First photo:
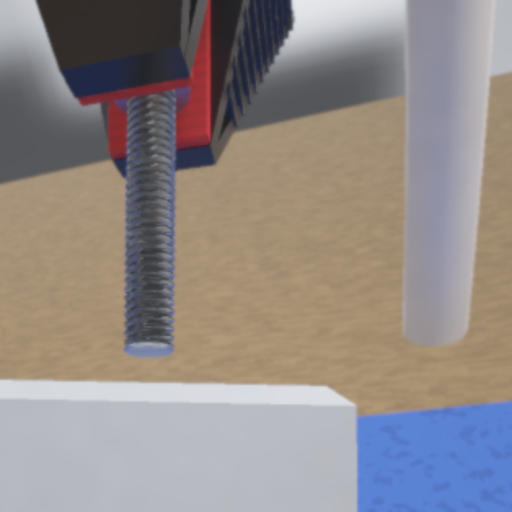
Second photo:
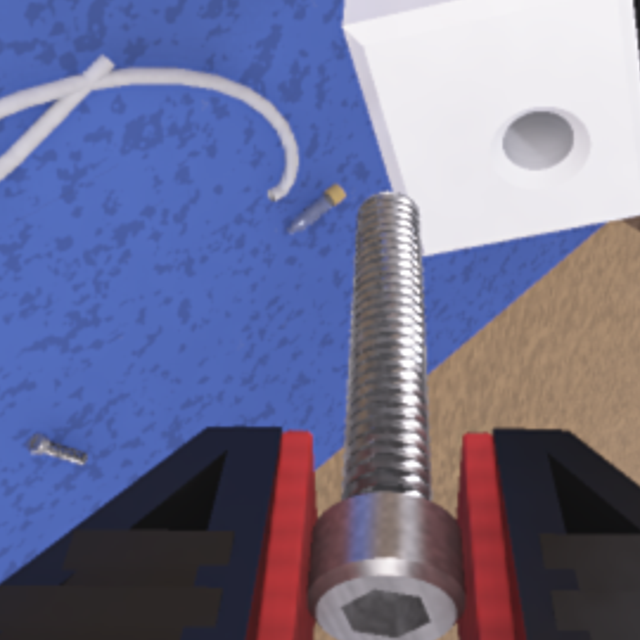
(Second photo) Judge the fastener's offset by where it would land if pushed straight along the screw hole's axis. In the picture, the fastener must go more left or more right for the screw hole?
More right
